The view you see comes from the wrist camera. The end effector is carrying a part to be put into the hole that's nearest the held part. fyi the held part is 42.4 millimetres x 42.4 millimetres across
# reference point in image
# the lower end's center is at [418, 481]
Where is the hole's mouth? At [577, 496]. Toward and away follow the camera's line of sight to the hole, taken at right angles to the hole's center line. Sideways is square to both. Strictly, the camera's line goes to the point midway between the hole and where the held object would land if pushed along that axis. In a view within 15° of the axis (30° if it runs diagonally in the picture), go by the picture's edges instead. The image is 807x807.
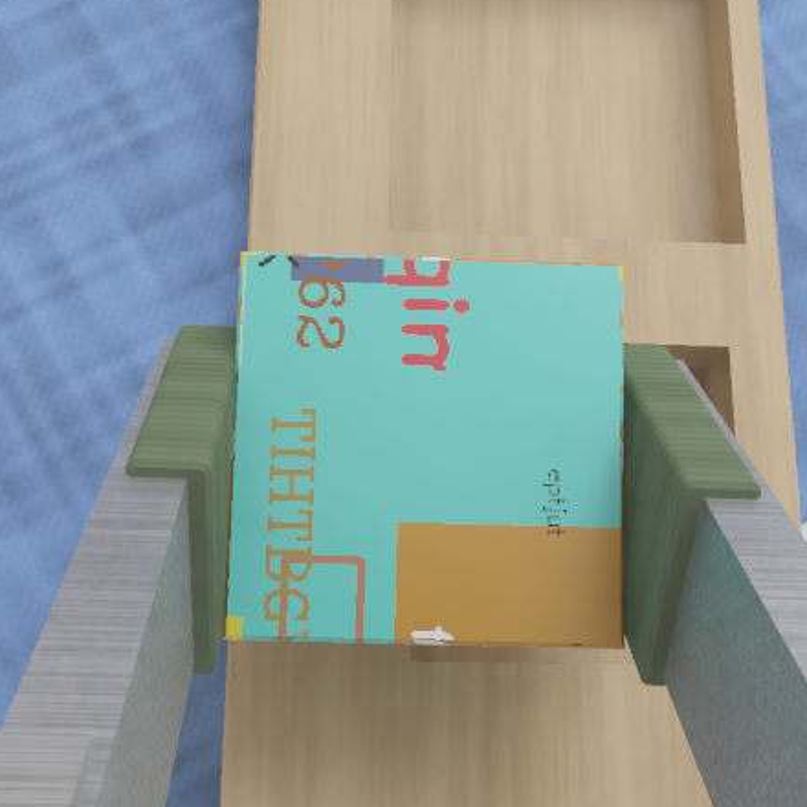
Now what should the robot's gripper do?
Swing the part's rear end 6 deg away from the camera, pivoting on its lower end. Move the part 19.6 mm right and 13.0 mm away from the camera. Then slide it straight in.
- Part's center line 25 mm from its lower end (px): [427, 447]
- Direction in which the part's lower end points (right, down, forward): [-0.02, 0.14, 0.99]
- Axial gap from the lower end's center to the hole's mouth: 11.1 mm
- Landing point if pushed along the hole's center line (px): [413, 501]
